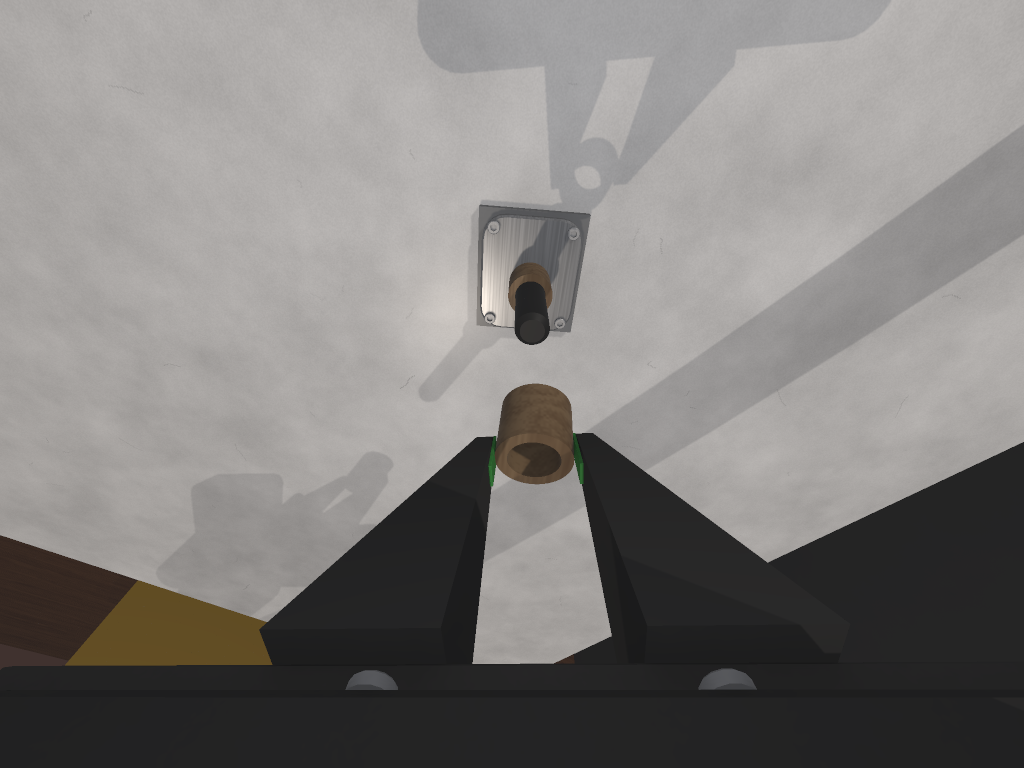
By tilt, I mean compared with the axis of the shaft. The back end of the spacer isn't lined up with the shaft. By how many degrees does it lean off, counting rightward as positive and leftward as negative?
-4°

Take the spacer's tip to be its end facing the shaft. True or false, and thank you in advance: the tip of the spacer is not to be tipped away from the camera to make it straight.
False

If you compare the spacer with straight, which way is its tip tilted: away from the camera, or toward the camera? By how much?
Toward the camera, 7 degrees

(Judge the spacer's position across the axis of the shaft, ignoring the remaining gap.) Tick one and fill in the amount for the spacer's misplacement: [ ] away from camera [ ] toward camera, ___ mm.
Away from camera, 5.7 mm

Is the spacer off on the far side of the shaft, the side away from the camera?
Yes

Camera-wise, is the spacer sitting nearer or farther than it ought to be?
farther
